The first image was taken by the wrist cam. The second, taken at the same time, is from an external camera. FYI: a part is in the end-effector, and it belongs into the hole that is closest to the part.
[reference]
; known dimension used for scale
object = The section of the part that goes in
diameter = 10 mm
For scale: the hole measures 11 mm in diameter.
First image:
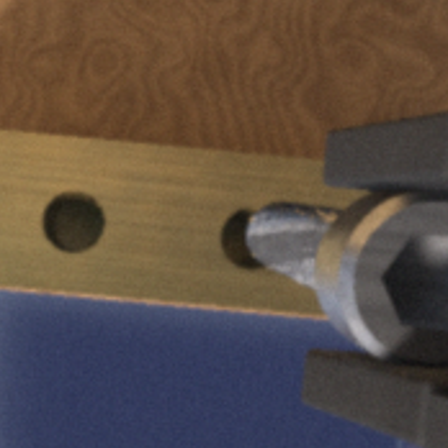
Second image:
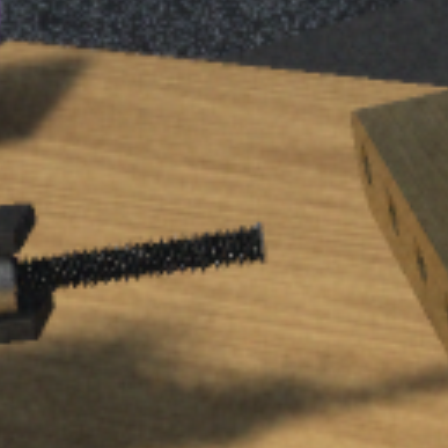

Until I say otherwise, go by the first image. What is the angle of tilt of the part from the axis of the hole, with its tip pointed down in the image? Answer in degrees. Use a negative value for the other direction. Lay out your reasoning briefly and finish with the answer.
Tip at (279,234)
50 mm back along its center line: (383,266)
If it were straight, that would be at (363,227)
The difference has a component of 39.4 px down in the image
At about 10.32 px/mm, that's 39.4 / 10.32 = 3.8 mm
Its tail end leans asin(3.8 / 50) = 4° that way, so its tip points up in the image
So: -4
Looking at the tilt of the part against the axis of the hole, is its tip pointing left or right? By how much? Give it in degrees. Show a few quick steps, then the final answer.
Tip at (279,234)
50 mm back along its center line: (383,266)
If it were straight, that would be at (363,227)
The difference has a component of 20.8 px right
At about 10.38 px/mm, that's 20.8 / 10.38 = 2.0 mm
Its tail end leans asin(2.0 / 50) = 2° that way, so its tip points left
So: Left, 2°
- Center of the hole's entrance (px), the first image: (251,238)
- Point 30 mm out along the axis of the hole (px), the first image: (279,236)
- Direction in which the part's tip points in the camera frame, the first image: [-0.04, -0.09, 0.99]
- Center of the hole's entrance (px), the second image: (392,212)
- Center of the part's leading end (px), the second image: (263,243)
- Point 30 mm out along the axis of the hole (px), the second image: (262,242)
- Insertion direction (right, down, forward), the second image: [0.94, -0.20, 0.29]
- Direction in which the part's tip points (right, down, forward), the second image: [0.96, -0.12, 0.27]
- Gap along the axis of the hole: 29.8 mm
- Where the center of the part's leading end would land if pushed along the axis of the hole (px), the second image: (392,213)
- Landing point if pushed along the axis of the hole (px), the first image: (251,236)
